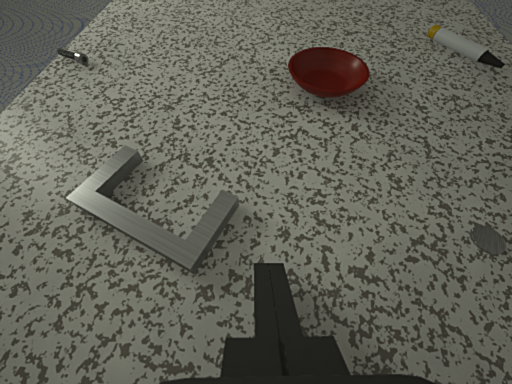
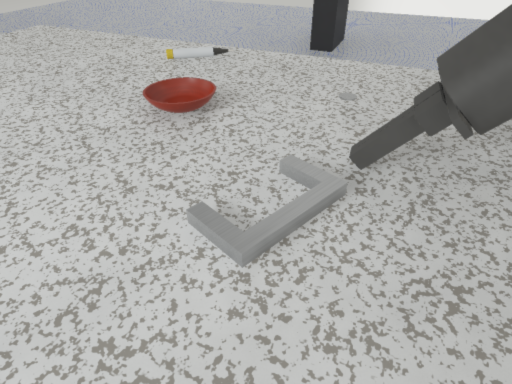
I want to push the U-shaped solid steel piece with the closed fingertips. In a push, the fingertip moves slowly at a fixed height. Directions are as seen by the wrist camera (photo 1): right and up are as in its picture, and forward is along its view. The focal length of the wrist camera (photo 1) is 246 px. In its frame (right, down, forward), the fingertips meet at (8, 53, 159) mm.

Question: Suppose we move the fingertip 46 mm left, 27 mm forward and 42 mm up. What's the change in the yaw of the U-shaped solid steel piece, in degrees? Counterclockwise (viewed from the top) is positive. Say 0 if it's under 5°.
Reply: 14

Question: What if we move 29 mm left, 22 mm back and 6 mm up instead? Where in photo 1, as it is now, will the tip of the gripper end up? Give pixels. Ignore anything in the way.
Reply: (217, 275)

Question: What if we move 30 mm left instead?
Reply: (222, 274)

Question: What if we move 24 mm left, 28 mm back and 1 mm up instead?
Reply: (226, 290)

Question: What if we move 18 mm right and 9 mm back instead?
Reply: (299, 279)
